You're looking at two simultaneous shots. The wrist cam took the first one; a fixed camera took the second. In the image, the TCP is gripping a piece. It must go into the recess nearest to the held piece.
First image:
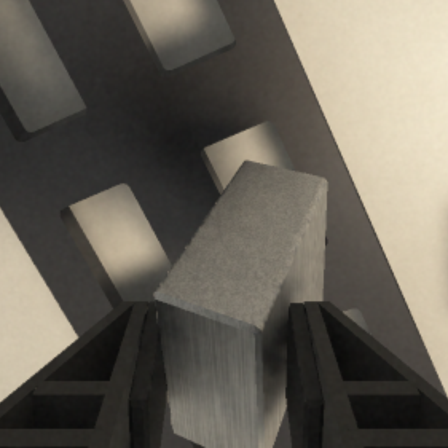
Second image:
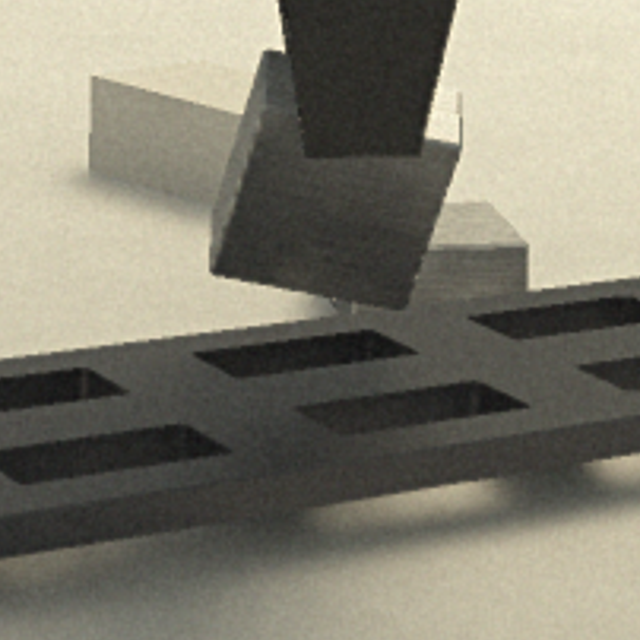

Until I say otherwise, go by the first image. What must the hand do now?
Swing the piece's rear end 26.1° to the right and 8.9° nearer to the camera, pivoting on its leading end. Twist it 24.5° anticlockwise, as seen from its rear end. Move the piece 2.4 mm to the left and 0.5 mm nearer to the camera. Then slide it straight in.
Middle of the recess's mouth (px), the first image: [265, 198]
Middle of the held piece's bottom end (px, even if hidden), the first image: [285, 232]
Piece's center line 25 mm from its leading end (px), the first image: [225, 356]
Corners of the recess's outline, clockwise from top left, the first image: [198, 150], [271, 119], [329, 245], [259, 273]
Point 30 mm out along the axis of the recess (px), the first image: [280, 300]
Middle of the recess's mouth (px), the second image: [306, 353]
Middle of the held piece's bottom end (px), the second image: [307, 264]
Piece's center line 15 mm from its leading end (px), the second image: [335, 181]
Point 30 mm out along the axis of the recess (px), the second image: [310, 143]
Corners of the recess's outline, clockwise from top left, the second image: [188, 353], [371, 328], [422, 353], [237, 379]
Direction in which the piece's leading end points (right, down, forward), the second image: [-0.34, 0.81, 0.49]
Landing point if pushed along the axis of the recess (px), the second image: [305, 348]
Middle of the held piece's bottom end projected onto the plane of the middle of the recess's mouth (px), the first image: [278, 199]

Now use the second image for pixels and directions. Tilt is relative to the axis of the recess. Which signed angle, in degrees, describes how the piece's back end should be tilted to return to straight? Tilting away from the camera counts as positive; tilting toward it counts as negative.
+24.1°

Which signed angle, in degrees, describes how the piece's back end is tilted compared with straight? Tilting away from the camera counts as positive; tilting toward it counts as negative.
-24.1°
